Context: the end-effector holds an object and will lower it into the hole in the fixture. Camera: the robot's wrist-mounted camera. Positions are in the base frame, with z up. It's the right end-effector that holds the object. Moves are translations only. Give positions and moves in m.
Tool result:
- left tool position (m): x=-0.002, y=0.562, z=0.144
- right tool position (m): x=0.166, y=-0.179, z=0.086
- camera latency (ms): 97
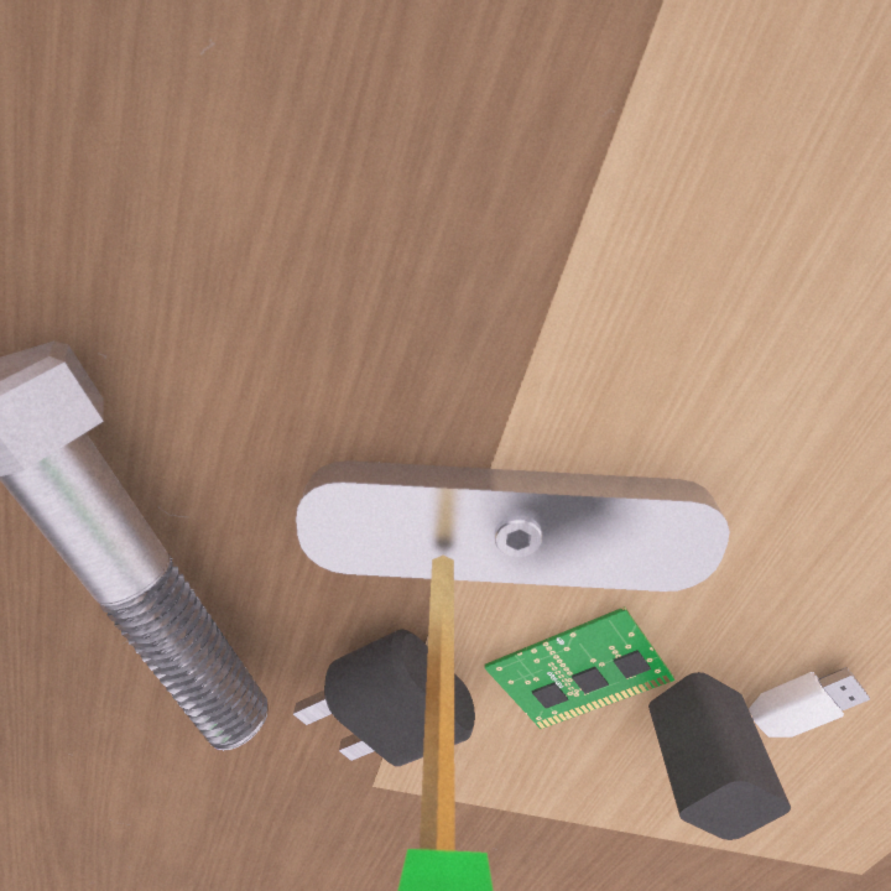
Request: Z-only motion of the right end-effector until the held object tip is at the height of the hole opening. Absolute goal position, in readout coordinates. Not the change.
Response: x=0.166, y=-0.179, z=0.085
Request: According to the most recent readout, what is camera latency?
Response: 97 ms
